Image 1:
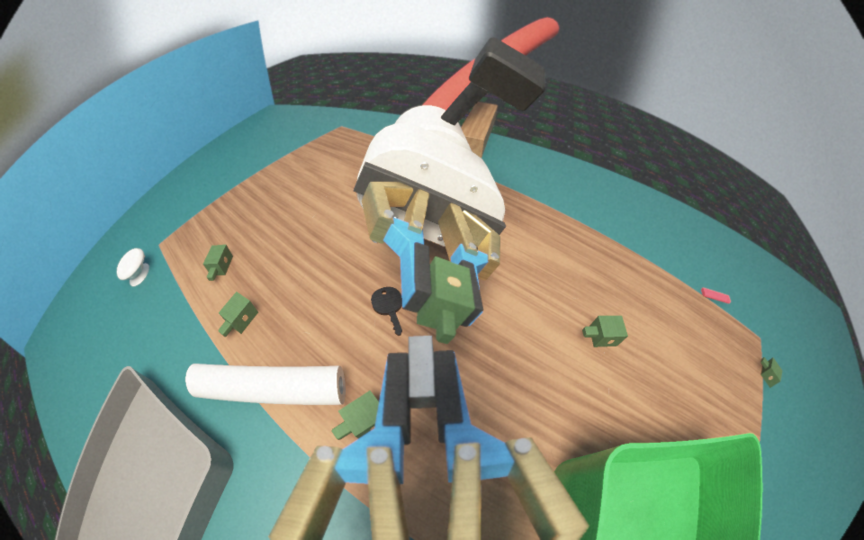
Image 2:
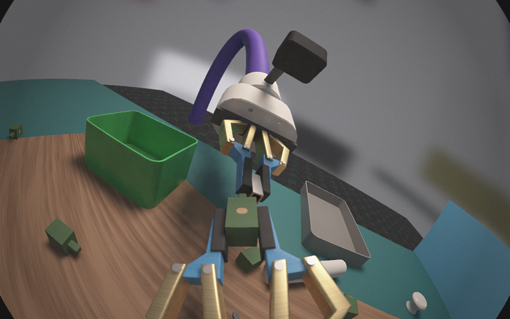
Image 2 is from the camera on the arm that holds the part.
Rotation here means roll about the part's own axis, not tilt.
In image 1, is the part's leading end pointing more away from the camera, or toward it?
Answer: toward

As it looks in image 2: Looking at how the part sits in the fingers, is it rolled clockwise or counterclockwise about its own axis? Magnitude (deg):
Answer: 2 degrees clockwise
